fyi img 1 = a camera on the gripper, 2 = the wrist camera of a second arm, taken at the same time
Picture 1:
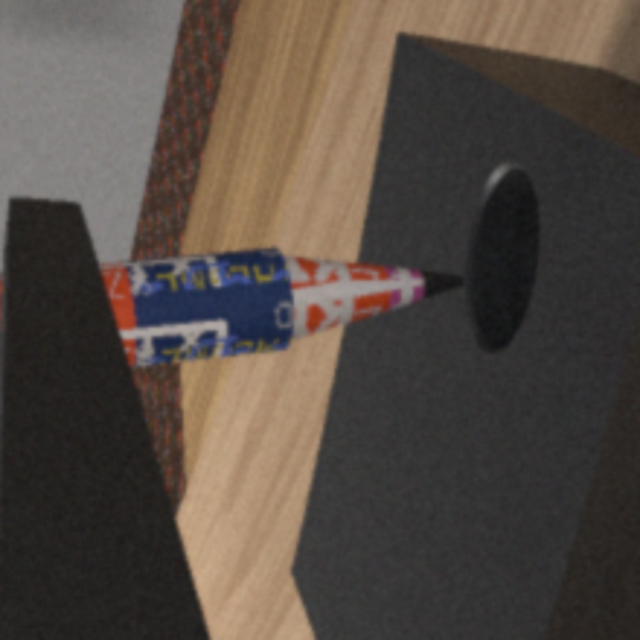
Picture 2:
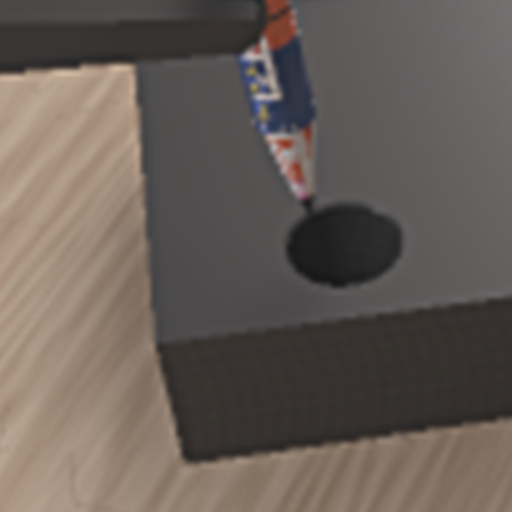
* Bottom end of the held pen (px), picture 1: (462, 280)
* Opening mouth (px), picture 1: (500, 257)
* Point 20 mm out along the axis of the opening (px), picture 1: (277, 228)
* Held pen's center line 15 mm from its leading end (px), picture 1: (290, 297)
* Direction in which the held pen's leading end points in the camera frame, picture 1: [0.99, -0.10, 0.03]
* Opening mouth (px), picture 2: (343, 243)
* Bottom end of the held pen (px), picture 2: (311, 216)
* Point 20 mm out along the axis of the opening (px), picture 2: (329, 135)
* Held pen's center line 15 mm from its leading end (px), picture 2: (287, 123)
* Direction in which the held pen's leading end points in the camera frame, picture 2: [0.11, 0.75, 0.65]
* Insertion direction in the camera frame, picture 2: [-0.01, 0.63, 0.77]
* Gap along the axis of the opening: 4.5 mm
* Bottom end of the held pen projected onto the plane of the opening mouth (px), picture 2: (315, 239)
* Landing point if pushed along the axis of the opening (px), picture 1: (511, 287)
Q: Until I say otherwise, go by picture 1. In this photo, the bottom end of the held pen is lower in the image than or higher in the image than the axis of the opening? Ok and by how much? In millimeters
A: 2.3 mm lower
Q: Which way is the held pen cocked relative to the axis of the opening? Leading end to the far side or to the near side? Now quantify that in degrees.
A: 2° to the far side
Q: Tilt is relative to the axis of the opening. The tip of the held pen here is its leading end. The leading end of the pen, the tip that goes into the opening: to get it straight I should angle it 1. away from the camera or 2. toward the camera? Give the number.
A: 2
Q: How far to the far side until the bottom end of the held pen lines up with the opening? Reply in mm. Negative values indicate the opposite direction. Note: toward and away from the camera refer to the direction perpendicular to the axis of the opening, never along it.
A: 3.2
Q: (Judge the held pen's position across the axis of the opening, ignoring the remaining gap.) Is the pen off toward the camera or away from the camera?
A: toward the camera
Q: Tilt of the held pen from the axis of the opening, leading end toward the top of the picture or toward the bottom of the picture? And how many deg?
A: 12° up
